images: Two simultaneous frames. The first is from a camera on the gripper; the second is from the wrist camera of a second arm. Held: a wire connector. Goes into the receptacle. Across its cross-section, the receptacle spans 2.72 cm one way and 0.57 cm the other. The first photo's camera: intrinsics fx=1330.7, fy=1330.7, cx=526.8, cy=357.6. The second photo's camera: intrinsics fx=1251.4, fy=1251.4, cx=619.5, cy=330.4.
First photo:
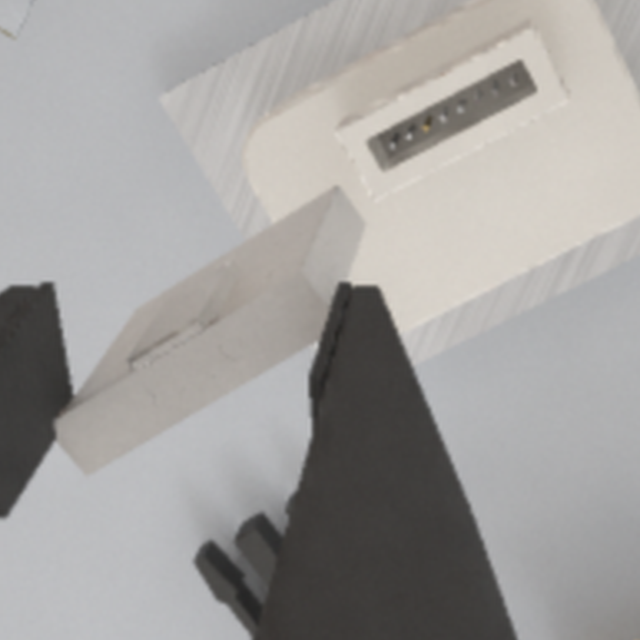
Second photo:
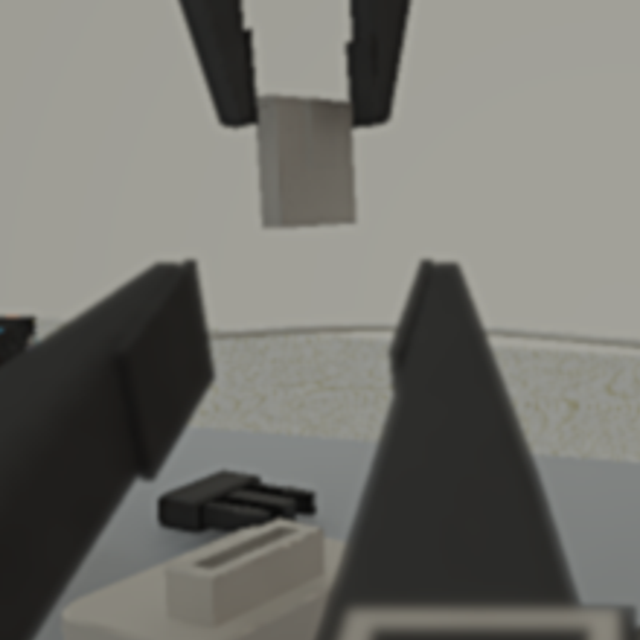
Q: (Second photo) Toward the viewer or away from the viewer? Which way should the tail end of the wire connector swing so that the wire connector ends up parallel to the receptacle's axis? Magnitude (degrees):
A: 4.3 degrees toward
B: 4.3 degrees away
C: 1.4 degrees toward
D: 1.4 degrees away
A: A
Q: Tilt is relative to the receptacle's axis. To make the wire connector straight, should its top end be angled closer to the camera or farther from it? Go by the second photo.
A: It should be angled closer to the camera.
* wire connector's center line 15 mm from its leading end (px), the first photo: [219, 324]
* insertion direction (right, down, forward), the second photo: [-0.02, 0.98, 0.18]
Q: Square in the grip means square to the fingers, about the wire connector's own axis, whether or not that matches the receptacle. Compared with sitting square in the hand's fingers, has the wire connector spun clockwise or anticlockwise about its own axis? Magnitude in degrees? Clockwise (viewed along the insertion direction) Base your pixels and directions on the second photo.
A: 31.8 degrees anticlockwise
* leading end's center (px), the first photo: [249, 268]
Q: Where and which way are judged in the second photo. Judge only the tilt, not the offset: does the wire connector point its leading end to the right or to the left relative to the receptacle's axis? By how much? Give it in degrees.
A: 1.3 degrees right
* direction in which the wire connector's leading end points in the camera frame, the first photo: [0.01, -0.42, 0.91]
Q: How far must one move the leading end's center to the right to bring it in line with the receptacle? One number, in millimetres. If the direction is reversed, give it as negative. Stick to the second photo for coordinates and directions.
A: -15.1
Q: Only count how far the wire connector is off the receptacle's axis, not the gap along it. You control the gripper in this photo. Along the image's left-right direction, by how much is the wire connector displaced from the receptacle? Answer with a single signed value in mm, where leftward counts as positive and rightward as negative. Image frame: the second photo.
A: -15.1 mm
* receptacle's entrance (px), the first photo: [451, 116]
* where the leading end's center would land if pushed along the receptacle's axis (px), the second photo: [318, 525]
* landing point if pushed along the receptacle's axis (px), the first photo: [335, 143]
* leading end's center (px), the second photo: [311, 226]
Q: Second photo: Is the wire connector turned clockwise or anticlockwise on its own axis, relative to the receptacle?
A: anticlockwise
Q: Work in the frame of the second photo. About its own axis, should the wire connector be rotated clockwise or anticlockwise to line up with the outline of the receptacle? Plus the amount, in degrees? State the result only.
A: 4.4 degrees clockwise
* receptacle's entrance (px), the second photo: [247, 546]
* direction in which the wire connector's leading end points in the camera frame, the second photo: [0.02, 0.99, 0.12]
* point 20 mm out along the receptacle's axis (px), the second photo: [244, 456]
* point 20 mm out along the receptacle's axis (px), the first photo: [443, 142]
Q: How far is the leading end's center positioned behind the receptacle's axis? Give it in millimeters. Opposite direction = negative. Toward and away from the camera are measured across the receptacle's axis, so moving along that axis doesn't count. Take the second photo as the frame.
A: 10.2
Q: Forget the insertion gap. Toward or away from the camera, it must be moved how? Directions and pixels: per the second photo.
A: Toward the camera
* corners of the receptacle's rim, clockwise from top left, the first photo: [364, 140], [521, 57], [539, 91], [382, 173]
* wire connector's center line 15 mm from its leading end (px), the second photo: [307, 155]
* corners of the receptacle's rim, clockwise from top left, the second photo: [190, 564], [280, 525], [301, 529], [211, 569]
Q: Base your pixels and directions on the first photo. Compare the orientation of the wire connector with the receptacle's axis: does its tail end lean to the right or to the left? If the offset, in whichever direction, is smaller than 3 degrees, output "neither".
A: neither
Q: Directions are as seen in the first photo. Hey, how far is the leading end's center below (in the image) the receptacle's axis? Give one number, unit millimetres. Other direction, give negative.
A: 4.1
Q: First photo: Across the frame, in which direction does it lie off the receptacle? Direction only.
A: left
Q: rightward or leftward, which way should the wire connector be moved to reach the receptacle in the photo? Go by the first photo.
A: rightward
